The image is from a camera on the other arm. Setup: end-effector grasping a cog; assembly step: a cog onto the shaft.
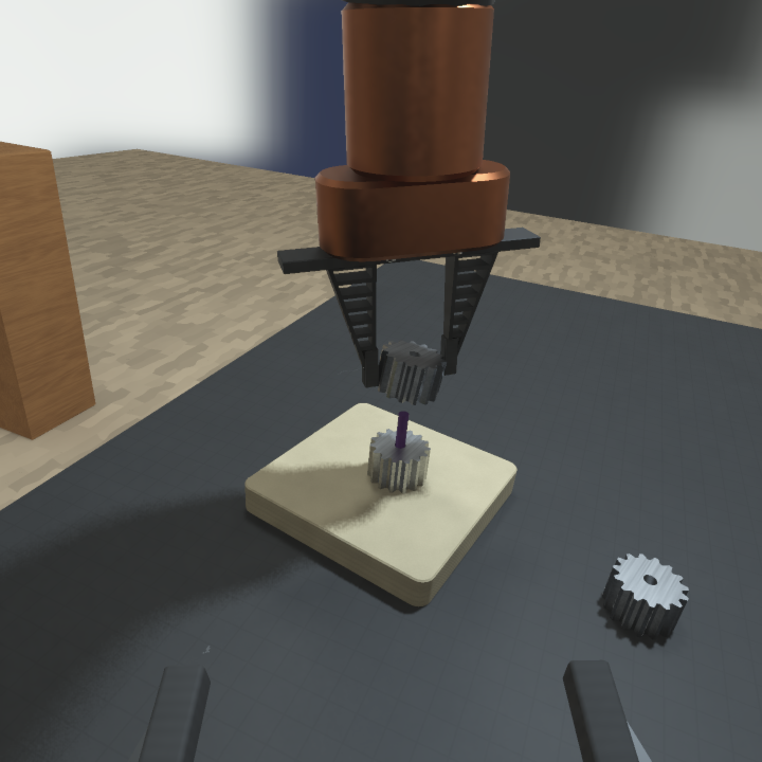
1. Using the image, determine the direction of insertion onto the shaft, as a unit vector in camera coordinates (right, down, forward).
[-0.08, 0.88, 0.48]

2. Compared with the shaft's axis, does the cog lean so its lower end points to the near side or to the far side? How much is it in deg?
Near side, 3°

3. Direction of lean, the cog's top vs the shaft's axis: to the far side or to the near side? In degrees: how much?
Far side, 3°

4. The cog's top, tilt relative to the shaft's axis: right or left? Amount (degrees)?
Right, 7°

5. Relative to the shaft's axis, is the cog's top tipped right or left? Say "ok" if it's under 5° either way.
Right

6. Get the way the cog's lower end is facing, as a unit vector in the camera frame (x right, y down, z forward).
[-0.20, 0.88, 0.43]

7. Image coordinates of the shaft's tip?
[403, 413]

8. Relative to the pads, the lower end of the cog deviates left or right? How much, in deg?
Left, 13°

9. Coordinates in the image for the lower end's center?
[405, 388]

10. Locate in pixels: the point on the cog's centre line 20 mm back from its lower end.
[413, 357]

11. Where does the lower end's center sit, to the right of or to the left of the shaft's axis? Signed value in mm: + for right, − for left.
-0.5

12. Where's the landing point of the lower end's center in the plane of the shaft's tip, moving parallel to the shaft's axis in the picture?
[402, 414]

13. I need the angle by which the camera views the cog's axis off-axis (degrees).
64°
